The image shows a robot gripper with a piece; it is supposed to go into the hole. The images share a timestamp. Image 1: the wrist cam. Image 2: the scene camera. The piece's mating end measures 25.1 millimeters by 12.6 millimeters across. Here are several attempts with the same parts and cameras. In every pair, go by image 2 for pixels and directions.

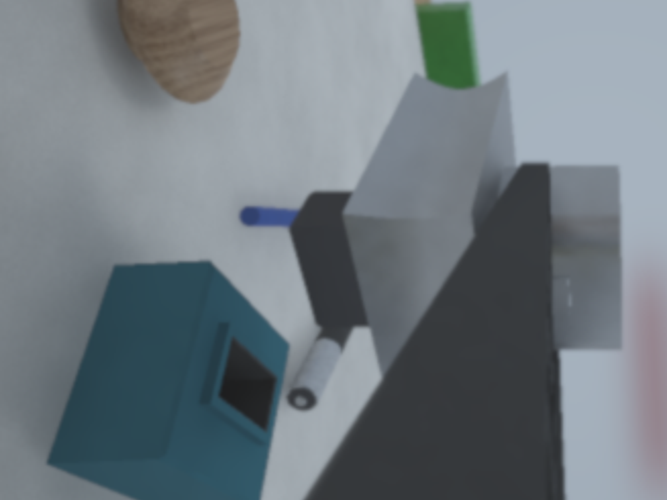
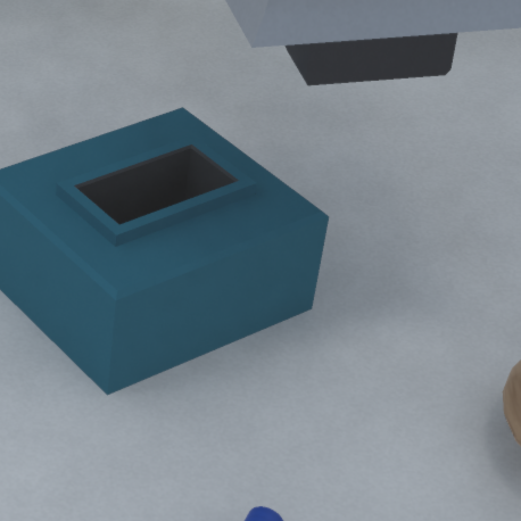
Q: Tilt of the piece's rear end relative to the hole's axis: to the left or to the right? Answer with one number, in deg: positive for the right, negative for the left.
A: -2

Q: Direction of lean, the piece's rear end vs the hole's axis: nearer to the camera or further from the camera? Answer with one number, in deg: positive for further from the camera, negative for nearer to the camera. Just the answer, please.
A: 1

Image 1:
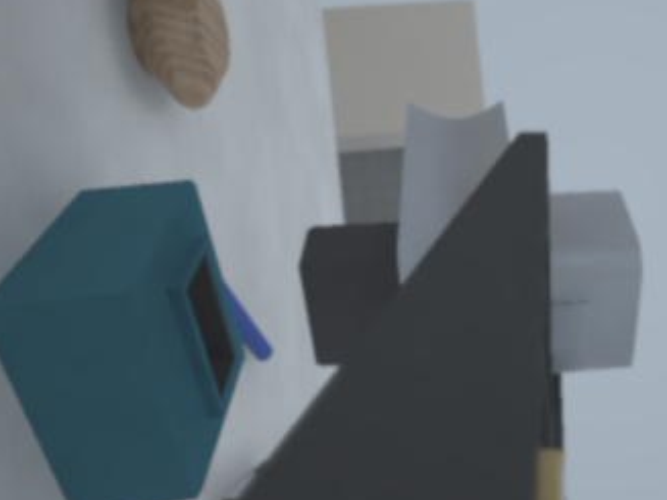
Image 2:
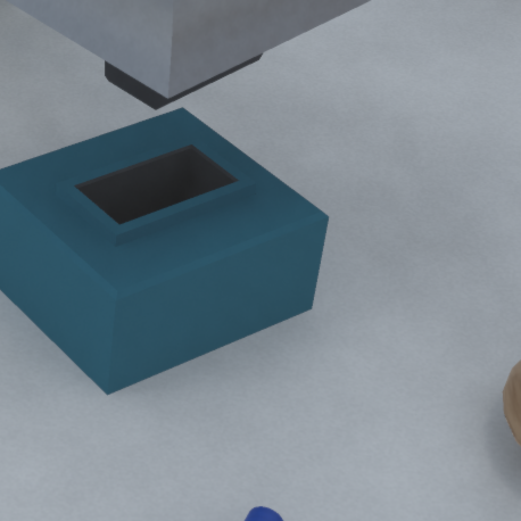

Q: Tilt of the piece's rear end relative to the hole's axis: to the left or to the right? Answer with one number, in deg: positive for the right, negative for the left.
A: -3

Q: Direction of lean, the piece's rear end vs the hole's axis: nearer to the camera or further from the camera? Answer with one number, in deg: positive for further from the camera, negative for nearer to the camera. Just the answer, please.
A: -2

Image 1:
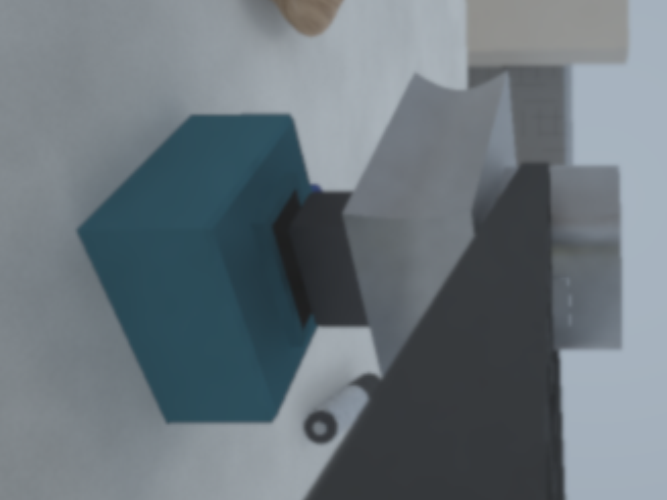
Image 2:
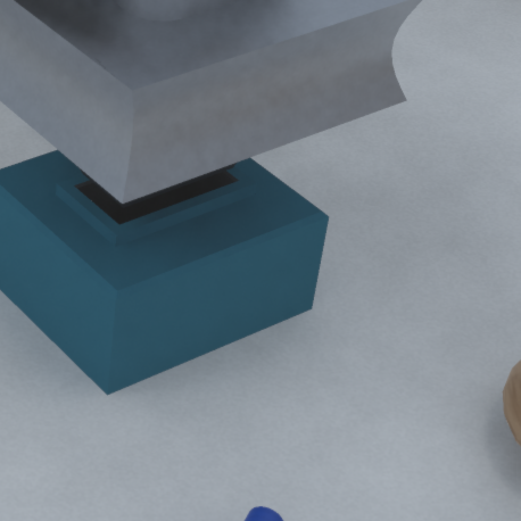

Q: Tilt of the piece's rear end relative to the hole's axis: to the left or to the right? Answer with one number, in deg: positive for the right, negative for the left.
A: 0

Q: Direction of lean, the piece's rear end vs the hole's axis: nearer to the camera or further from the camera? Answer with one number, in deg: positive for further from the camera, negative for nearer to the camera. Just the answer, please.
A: 0

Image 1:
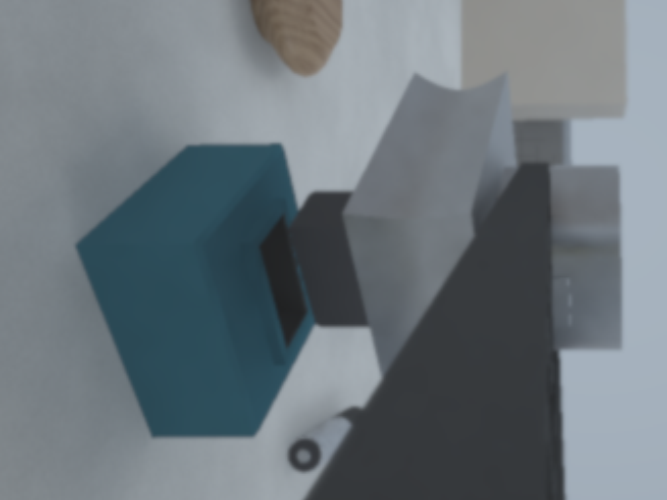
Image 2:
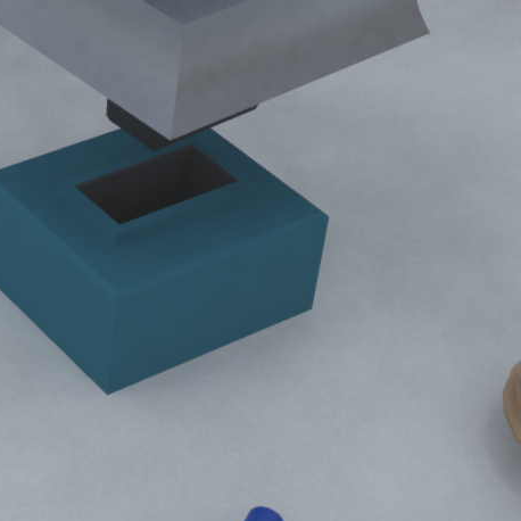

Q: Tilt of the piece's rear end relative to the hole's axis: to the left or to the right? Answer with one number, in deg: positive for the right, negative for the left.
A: 0

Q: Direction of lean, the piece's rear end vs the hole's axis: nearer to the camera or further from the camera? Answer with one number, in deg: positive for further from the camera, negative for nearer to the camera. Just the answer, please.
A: 0

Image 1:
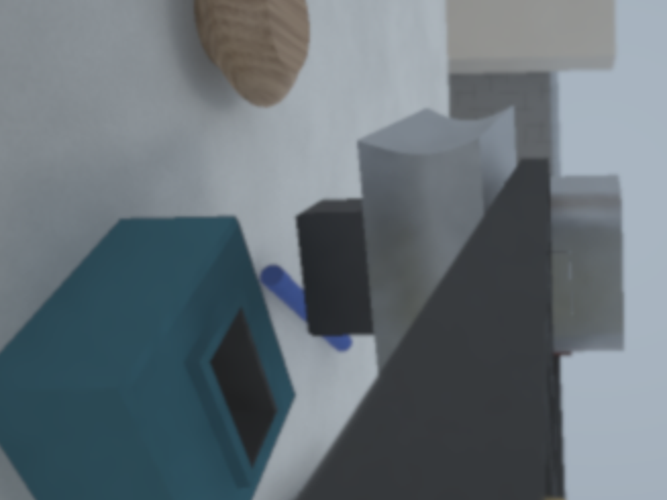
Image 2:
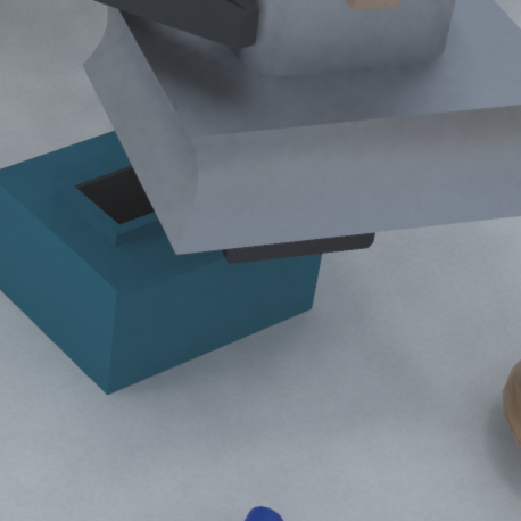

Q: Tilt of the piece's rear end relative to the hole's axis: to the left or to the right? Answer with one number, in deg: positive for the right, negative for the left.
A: 0

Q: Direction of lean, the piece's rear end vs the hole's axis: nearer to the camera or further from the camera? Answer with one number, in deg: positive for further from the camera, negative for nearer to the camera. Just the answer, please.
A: 0
